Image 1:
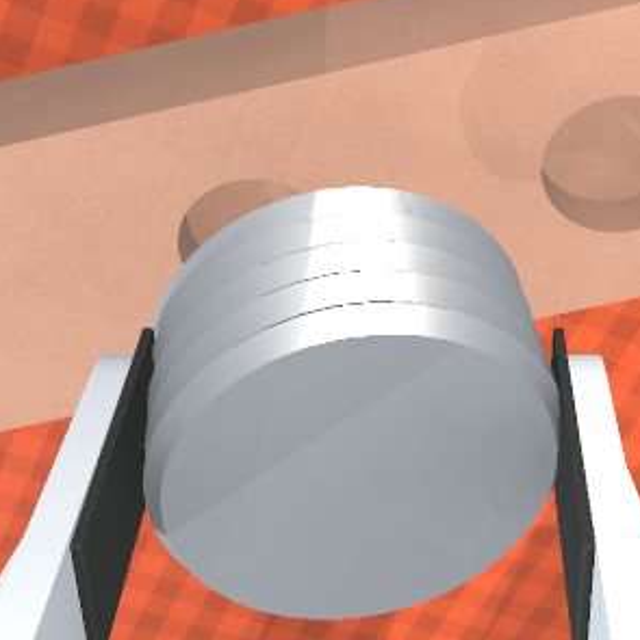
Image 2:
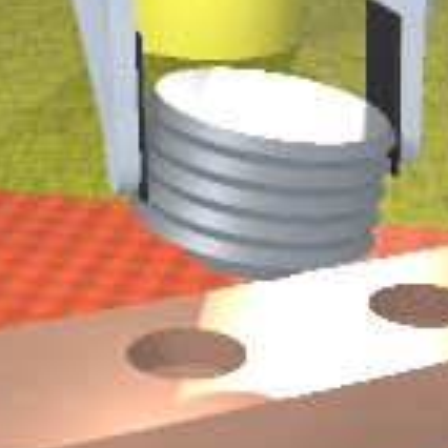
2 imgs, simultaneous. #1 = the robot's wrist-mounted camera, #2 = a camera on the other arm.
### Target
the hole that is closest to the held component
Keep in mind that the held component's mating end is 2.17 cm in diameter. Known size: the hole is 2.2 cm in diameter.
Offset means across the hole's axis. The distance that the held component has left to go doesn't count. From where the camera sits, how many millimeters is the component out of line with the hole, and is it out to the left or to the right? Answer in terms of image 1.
10.9 mm, to the right
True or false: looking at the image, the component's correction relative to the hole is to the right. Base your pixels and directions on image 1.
False
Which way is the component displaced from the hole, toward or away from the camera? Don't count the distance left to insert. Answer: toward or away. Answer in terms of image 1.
toward
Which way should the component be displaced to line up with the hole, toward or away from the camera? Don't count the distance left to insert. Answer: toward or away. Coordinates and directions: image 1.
away
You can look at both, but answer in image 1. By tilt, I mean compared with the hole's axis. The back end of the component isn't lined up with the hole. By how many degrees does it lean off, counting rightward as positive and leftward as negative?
+8°
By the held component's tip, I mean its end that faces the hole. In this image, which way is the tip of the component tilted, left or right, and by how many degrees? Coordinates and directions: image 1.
Left, 8 degrees
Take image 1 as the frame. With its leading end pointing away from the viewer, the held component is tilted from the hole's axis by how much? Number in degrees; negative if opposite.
-1
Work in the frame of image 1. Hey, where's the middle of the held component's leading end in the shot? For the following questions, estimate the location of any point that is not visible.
[336, 297]
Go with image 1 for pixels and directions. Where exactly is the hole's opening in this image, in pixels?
[257, 245]
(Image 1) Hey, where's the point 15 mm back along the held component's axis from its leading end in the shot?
[349, 385]
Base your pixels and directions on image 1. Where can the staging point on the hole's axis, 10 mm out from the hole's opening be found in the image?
[250, 291]
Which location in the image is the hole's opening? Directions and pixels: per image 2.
[187, 353]
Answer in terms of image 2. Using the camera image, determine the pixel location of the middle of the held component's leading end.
[246, 257]
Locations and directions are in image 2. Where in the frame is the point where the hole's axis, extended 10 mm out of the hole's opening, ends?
[187, 303]
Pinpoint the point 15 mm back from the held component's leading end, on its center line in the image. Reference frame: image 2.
[259, 179]
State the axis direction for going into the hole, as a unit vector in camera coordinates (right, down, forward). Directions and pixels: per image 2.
[0.00, 0.95, 0.33]
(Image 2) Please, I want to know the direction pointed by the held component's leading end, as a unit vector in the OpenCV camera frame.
[-0.14, 0.93, 0.33]
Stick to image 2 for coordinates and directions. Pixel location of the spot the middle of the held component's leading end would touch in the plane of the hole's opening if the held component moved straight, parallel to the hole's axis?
[243, 339]
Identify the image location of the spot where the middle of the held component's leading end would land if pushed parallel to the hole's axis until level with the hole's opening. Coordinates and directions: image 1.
[340, 220]
